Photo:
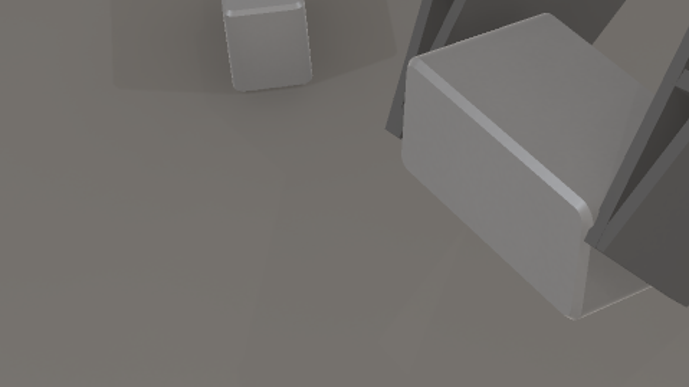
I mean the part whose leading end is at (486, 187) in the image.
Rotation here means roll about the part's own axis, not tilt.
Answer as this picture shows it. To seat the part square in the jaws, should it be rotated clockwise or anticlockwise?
Anticlockwise

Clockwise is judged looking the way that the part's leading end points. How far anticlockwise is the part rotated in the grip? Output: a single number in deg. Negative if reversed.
15

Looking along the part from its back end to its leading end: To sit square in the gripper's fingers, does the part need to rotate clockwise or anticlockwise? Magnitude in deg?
Clockwise, 15 degrees

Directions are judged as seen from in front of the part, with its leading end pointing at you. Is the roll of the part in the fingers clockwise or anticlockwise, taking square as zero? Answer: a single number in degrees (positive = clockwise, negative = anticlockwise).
15
